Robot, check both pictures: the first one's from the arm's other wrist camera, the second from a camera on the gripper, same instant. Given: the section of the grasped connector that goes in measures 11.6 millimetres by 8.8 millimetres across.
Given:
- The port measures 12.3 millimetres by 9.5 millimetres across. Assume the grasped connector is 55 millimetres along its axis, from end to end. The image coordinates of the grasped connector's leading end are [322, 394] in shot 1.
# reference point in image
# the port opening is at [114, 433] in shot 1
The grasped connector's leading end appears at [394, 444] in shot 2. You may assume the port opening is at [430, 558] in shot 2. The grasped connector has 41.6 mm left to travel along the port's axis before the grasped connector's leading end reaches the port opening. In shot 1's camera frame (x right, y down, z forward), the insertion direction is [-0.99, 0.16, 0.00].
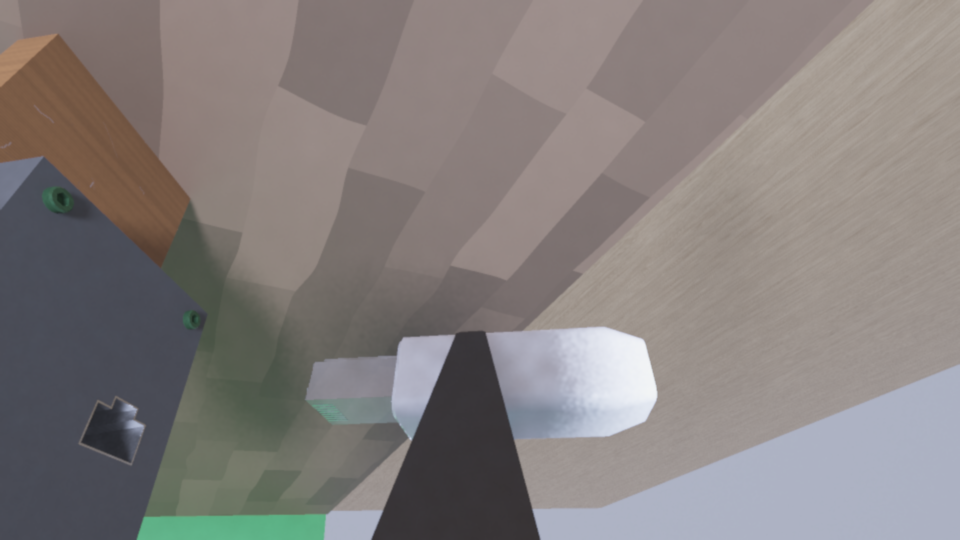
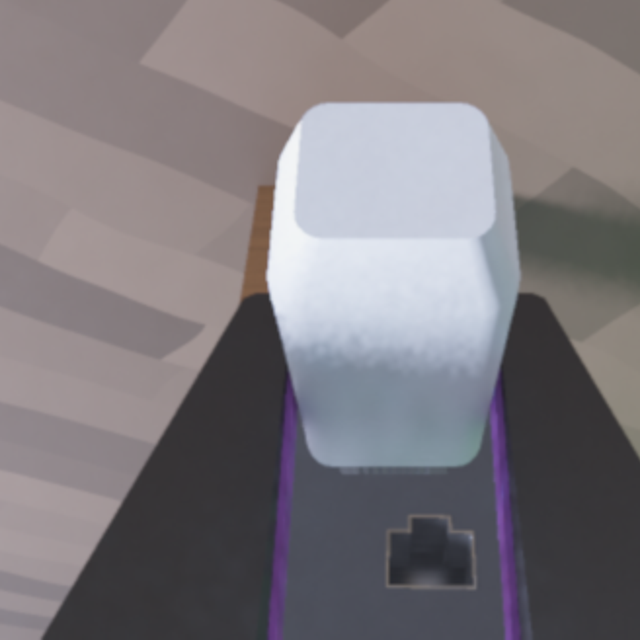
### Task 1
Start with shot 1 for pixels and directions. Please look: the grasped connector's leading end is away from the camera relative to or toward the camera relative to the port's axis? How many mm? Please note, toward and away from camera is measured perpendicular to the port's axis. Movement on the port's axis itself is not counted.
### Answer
toward, 5.9 mm
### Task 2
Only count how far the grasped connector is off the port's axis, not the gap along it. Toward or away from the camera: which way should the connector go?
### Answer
Away from the camera
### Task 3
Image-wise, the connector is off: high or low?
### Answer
High
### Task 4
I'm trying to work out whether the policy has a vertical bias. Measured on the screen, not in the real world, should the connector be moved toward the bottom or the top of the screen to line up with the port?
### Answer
Bottom
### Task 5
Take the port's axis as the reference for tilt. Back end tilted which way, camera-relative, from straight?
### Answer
Toward the camera.
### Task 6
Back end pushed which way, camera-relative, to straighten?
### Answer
Away from the camera.
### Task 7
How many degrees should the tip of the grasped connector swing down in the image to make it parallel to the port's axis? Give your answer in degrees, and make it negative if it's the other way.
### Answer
+6
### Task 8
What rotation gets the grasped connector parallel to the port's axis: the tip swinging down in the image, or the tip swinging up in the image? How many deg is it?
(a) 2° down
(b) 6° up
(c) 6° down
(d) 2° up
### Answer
c
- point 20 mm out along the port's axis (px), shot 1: [220, 416]
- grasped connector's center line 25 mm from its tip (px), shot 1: [464, 388]
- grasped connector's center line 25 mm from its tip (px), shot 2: [394, 355]
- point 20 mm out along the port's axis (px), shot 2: [436, 505]
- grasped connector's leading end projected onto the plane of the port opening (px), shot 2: [391, 570]
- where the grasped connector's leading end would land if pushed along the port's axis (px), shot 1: [86, 432]
